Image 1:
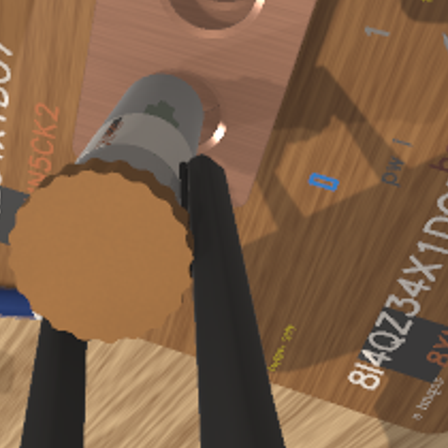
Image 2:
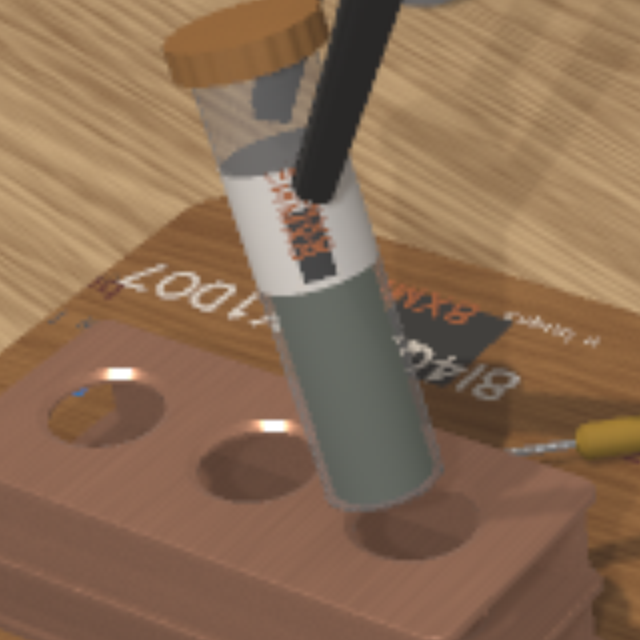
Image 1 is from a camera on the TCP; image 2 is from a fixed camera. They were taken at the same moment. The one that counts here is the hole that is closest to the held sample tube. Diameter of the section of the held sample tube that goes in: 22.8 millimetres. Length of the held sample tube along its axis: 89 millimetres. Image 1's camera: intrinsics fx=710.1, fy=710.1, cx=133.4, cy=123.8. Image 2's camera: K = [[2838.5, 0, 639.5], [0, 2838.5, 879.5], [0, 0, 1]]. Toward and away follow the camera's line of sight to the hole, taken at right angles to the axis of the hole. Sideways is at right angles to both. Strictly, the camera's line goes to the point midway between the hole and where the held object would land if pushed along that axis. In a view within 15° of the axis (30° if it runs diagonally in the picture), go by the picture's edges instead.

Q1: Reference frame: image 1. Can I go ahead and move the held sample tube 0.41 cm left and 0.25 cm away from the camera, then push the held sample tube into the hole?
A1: No. That move goes the wrong way. Tilt the held sample tube's tail end 15.7° away from the camera, pivoting on its tip. Move the held sample tube 0.41 cm right and 0.25 cm away from the camera. Then push it straight in.
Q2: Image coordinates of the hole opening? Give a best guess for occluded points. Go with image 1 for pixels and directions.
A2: (178,113)
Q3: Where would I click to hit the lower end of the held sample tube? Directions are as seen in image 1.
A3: (161,114)
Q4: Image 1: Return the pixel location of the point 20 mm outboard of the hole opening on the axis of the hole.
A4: (162,149)
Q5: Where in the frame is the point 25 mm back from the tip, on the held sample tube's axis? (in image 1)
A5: (150,140)
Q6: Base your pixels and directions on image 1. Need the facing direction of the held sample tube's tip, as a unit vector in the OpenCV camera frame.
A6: [0.14, -0.26, 0.96]
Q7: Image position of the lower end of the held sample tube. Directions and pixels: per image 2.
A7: (386,486)
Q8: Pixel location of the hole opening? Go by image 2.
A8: (416,517)
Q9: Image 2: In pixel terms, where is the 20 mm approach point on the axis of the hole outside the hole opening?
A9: (405,430)
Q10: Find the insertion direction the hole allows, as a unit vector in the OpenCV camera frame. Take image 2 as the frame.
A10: [0.04, 0.72, 0.70]
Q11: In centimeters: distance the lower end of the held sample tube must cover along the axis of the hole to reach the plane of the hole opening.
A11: 0.84 cm
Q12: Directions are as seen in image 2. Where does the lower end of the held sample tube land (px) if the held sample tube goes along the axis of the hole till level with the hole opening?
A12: (391,522)
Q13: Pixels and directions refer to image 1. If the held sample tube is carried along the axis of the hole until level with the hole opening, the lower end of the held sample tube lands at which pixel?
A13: (168,100)
